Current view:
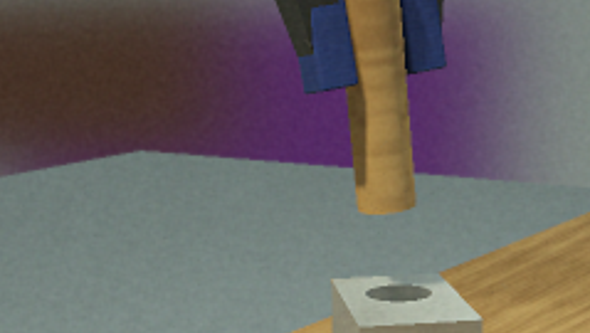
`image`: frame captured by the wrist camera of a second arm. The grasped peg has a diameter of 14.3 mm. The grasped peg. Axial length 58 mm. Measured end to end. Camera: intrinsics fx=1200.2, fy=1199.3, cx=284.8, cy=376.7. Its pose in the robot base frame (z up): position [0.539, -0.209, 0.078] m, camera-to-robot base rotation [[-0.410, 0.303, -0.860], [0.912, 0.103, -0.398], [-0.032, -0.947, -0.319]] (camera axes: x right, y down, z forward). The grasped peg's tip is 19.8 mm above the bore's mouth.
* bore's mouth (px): [398, 293]
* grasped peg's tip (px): [386, 206]
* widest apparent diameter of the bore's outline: 67 px
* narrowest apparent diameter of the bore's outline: 17 px
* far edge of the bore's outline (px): [398, 284]
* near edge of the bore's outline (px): [398, 301]
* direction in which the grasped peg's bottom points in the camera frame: [0.12, 0.93, 0.36]
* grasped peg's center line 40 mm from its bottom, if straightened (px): [386, 36]
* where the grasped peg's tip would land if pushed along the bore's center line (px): [387, 285]
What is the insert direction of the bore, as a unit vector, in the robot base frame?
[0.00, 0.00, -1.00]
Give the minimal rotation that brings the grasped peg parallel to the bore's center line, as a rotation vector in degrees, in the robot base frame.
[-3, -4, 0]
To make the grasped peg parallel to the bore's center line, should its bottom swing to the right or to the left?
left
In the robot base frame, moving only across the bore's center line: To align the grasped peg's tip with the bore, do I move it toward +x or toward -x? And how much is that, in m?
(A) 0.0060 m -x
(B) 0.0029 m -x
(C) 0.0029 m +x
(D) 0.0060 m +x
D
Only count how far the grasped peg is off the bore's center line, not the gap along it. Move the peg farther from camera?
No
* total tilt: 5.6°
